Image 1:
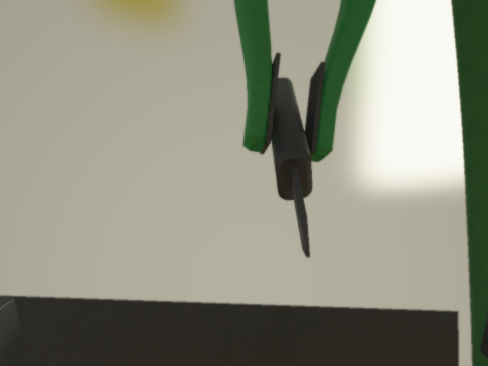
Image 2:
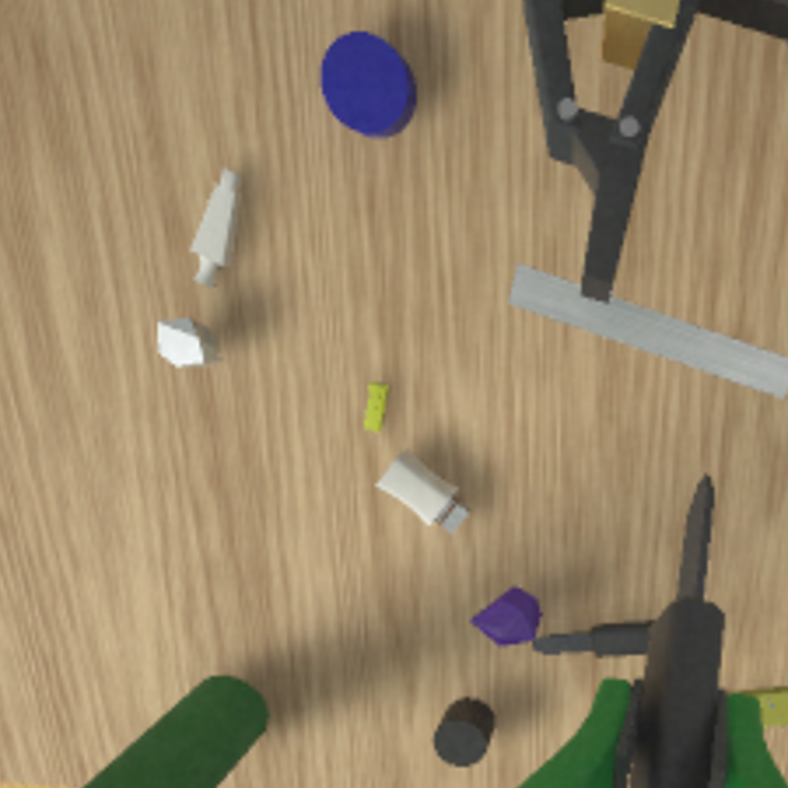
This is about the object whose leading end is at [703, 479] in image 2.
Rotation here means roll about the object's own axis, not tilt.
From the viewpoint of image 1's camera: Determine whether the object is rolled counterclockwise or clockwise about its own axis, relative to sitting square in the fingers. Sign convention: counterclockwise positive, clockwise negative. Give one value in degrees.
+19.3

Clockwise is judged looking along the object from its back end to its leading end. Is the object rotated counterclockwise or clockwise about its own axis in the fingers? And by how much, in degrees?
19.3° clockwise

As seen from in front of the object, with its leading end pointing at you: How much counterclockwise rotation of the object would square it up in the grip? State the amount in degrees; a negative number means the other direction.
-19.3

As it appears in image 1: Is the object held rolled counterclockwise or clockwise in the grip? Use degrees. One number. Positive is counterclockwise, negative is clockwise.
+19.3

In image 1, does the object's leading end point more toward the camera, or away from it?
Toward
